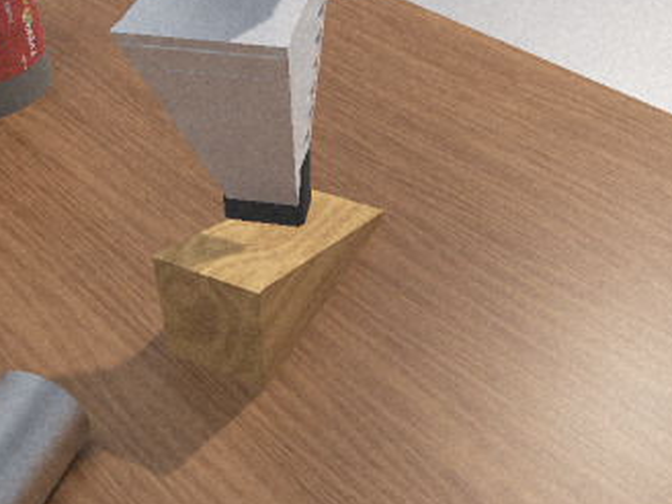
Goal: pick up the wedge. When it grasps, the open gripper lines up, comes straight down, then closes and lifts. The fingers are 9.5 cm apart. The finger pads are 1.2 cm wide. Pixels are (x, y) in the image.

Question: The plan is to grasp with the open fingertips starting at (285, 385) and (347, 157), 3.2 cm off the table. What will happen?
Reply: The fingers miss it, and close on air.
